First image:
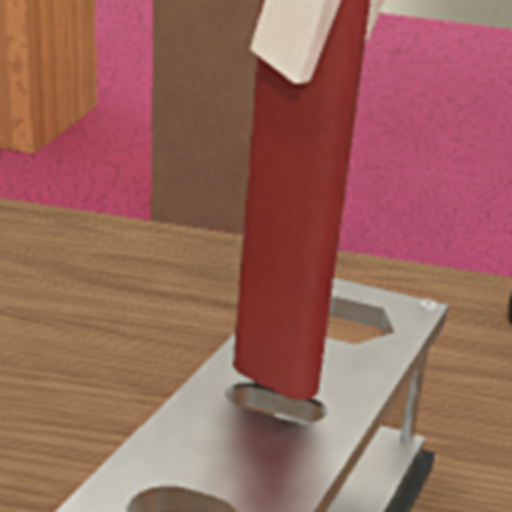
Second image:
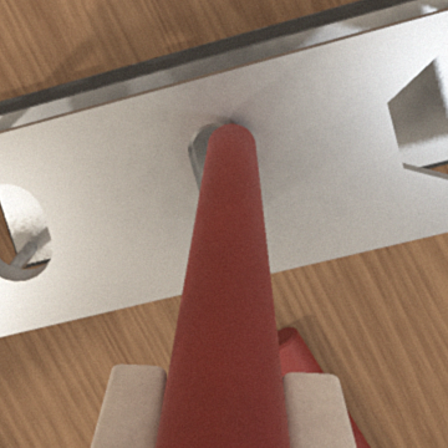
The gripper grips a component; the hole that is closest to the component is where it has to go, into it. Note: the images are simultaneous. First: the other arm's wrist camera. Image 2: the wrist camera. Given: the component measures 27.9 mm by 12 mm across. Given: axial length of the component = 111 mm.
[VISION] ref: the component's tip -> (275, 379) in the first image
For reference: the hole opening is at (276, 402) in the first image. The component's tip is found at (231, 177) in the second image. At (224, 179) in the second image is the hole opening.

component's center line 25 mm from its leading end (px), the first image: (283, 300)
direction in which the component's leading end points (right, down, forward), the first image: [-0.10, 0.81, 0.57]
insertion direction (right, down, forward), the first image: [-0.08, 0.83, 0.55]
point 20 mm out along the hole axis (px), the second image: (223, 204)
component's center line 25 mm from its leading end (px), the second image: (230, 214)
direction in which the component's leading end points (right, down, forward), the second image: [0.10, -0.15, 0.98]
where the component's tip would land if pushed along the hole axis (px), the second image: (231, 171)
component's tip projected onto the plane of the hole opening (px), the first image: (273, 396)

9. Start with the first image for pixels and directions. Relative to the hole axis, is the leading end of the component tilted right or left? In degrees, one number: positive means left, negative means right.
1

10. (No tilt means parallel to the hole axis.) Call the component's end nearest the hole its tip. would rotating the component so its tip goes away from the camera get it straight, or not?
no

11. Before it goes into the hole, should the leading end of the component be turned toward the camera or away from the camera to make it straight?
toward

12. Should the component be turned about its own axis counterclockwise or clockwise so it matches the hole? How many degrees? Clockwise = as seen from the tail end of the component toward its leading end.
16° counterclockwise

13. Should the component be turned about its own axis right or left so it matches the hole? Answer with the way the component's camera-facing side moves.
right

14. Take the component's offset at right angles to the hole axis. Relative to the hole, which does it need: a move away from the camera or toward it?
toward

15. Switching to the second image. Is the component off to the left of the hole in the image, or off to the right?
It's off to the right.

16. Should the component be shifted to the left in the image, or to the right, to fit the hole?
It should be shifted to the left.
